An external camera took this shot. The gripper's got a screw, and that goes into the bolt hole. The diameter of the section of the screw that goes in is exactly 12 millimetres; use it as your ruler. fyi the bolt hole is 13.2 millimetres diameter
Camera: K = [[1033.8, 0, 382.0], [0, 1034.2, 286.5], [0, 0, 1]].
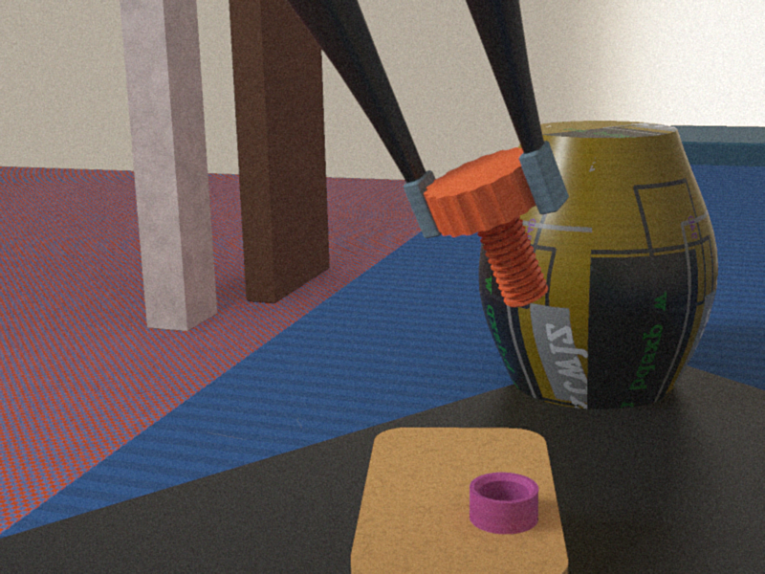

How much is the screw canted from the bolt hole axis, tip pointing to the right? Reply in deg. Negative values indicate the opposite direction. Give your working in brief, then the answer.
Tip at (527, 296)
30 mm back along its center line: (485, 191)
If it were straight, that would be at (528, 180)
The difference has a component of 43.0 px to the left
At about 4.06 px/mm, that's 43.0 / 4.06 = 10.6 mm
Its back end leans asin(10.6 / 30) = 21° that way, so its tip points to the right
Answer: 21

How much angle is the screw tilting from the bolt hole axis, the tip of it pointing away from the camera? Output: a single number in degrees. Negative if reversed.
7

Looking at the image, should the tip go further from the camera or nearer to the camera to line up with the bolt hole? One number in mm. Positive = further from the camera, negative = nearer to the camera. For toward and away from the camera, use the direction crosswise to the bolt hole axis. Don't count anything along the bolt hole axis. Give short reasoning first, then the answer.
Tip at (527, 296), bolt hole at (503, 487)
Gap along the axis ≈ 51.4 mm
Pushed straight in, it lands at (524, 480)
Its miss has a component of 7.8 px further from the camera
Scale that way ≈ 1.66 px/mm
Offset = 7.8 / 1.66 = 4.7 mm
Answer: -4.7
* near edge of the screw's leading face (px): (528, 304)
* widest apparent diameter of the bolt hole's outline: 50 px
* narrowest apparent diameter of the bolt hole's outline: 22 px
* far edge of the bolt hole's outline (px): (504, 476)
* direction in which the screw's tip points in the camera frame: [0.38, 0.87, 0.31]
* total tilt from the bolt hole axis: 22°
